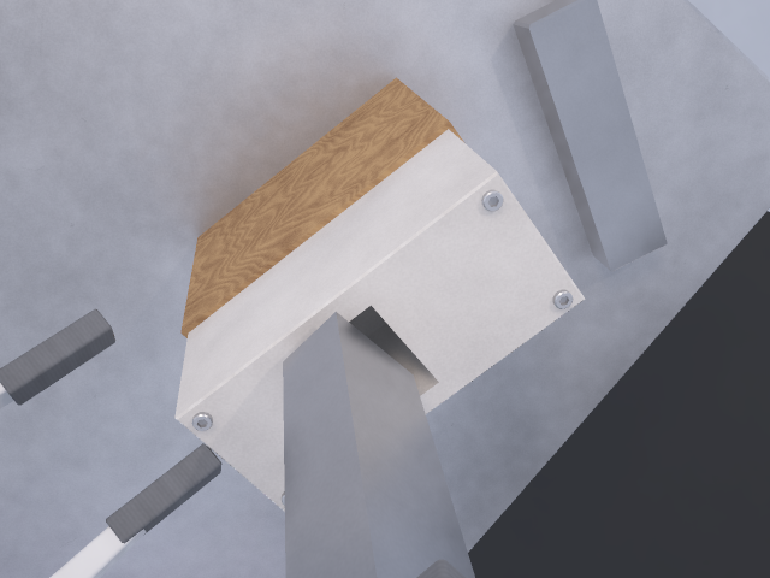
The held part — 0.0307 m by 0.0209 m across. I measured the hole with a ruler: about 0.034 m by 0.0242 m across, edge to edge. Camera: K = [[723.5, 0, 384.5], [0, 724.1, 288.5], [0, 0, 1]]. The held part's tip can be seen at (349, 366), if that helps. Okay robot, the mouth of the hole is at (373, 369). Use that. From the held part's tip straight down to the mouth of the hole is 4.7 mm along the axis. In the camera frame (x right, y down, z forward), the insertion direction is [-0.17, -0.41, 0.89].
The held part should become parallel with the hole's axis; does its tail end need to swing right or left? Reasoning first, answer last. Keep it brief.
Tip at (349, 366)
50 mm back along its center line: (369, 488)
If it were straight, that would be at (377, 482)
The difference has a component of 9.9 px left
At about 4.59 px/mm, that's 9.9 / 4.59 = 2.2 mm
Its tail end leans asin(2.2 / 50) = 3° that way, so its tip points right
Answer: right
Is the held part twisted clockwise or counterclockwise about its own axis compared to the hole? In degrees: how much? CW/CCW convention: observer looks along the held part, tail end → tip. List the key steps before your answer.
Across its tip, its midline runs from (326, 387) to (372, 344)
Matched to the hole, that would run from (323, 384) to (375, 347)
So it's rolled about 8° counterclockwise
Answer: counterclockwise, 8°
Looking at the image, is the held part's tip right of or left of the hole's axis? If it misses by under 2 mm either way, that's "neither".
left
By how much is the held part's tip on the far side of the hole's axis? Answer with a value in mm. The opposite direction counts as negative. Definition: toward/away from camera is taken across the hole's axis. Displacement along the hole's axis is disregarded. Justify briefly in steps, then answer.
Tip at (349, 366), hole at (373, 369)
Gap along the axis ≈ 4.7 mm
Pushed straight in, it lands at (346, 357)
Its miss has a component of 18.5 px towards the camera
Scale that way ≈ 2.97 px/mm
Offset = 18.5 / 2.97 = 6.2 mm
Answer: -6.2
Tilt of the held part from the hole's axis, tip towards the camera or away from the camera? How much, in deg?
towards, 1°
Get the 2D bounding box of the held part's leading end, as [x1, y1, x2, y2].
[289, 314, 406, 413]
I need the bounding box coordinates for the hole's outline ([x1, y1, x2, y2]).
[303, 305, 439, 428]
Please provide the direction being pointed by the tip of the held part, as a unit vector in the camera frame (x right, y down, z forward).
[-0.13, -0.44, 0.89]
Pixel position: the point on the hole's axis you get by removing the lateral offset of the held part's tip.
(375, 378)
